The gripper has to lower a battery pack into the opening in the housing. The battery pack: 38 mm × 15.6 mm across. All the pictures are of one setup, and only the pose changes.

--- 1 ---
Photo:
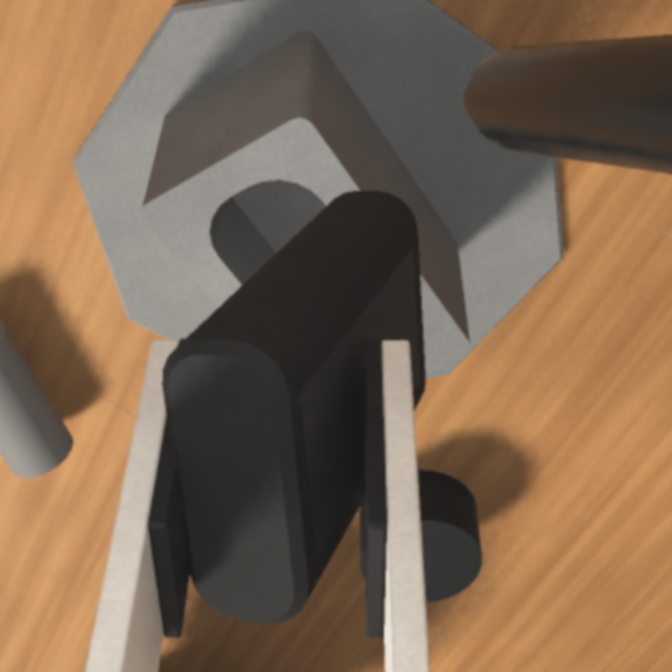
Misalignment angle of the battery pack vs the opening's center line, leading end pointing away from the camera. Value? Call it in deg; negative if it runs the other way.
+14
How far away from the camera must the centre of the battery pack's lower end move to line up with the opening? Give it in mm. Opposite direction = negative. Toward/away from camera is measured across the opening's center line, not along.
+5

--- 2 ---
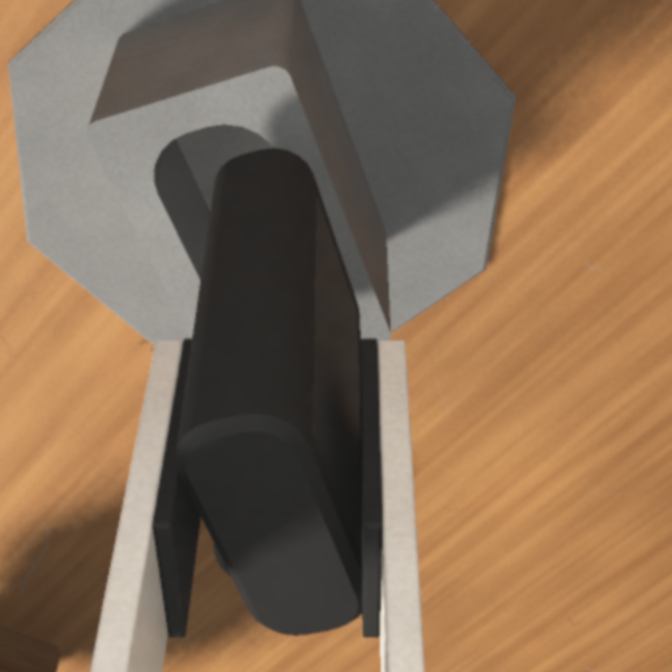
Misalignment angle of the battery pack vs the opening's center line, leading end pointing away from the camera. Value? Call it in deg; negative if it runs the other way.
0
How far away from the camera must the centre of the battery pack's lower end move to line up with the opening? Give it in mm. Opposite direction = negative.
+4

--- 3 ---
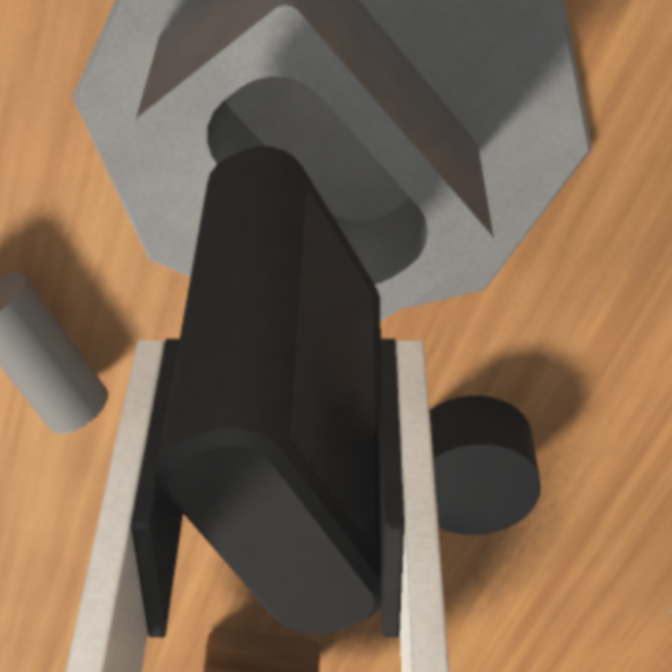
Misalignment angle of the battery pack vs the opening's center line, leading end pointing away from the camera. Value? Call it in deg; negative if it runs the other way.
-2
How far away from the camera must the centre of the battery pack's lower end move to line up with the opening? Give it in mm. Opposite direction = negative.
-3

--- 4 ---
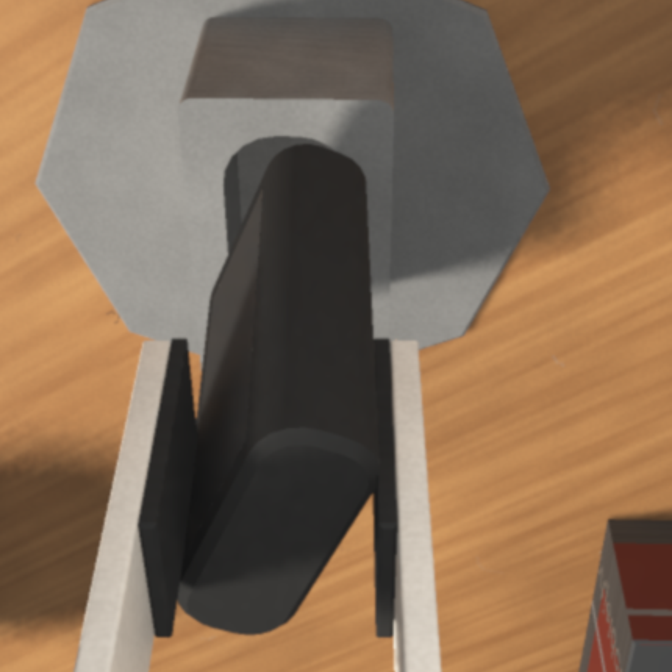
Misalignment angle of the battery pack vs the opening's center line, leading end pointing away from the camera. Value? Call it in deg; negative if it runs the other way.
-3
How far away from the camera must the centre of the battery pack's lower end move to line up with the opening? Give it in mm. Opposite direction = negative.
+7

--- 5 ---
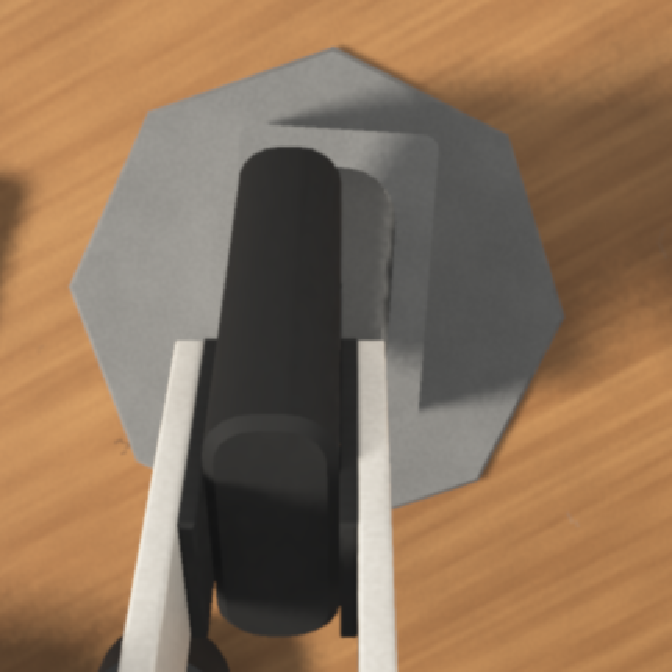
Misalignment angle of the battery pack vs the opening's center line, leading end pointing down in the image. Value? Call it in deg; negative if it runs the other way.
-28
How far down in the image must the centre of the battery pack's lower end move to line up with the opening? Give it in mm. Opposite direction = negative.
+9

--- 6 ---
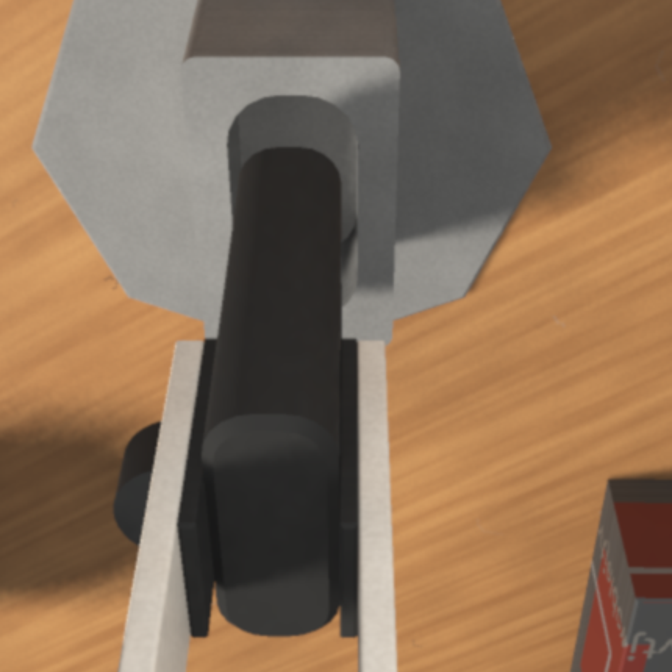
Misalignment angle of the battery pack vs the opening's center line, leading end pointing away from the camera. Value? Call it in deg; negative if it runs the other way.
0
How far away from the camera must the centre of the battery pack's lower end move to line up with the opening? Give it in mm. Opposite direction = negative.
0

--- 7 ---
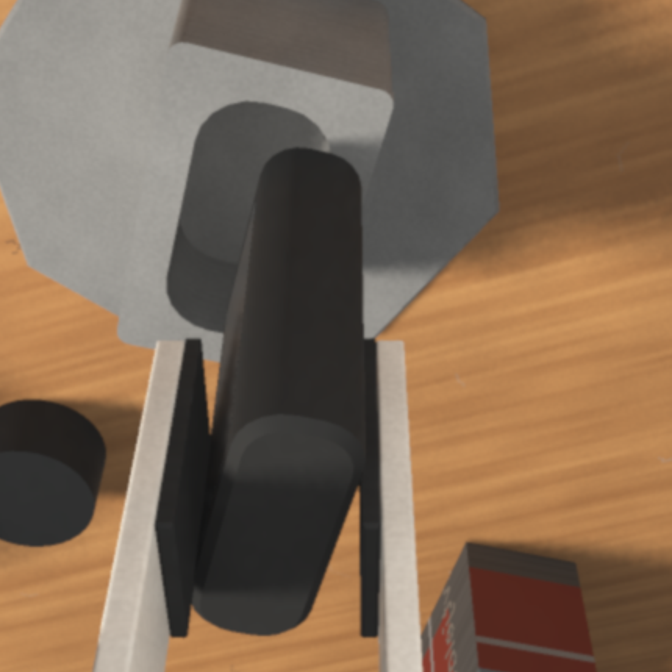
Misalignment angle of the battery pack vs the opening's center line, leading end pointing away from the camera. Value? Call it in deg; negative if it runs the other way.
0
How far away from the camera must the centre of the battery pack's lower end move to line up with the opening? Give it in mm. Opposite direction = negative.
-3

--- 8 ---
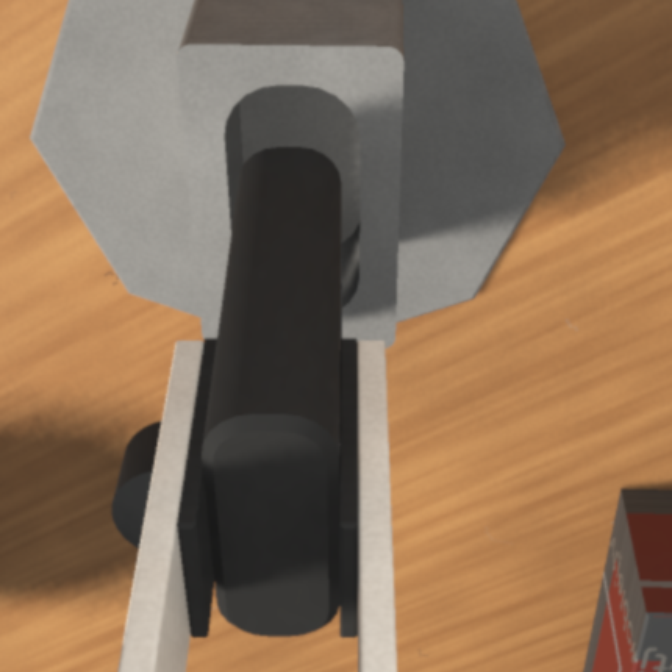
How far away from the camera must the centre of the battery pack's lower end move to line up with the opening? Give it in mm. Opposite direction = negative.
-4
